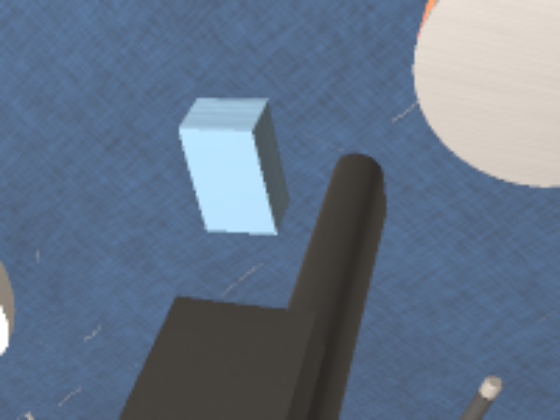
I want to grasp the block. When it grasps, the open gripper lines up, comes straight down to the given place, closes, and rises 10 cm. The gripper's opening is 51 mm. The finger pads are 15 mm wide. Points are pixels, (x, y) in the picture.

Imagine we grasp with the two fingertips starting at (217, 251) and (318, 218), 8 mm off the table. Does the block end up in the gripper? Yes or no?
No
